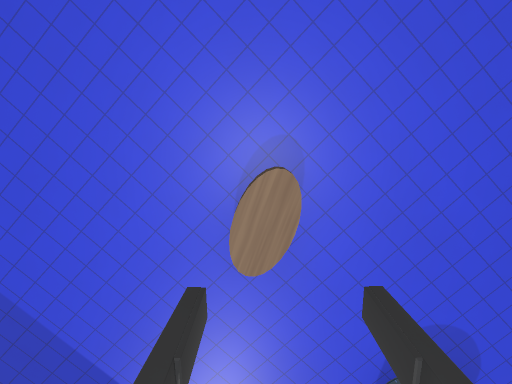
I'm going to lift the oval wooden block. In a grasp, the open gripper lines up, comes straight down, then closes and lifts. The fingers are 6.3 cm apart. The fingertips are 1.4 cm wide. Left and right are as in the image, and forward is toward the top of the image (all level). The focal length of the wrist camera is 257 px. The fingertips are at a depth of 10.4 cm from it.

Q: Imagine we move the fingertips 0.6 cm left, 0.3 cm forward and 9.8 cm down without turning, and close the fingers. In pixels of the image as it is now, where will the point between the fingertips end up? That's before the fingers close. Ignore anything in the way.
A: (264, 221)

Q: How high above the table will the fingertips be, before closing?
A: 0.7 cm

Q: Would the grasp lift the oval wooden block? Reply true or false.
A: true

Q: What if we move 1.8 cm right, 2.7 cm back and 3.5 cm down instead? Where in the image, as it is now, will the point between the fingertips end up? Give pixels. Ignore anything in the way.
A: (309, 307)

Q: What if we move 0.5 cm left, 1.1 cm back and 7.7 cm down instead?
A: (265, 249)

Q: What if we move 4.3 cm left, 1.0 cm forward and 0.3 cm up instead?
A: (174, 284)
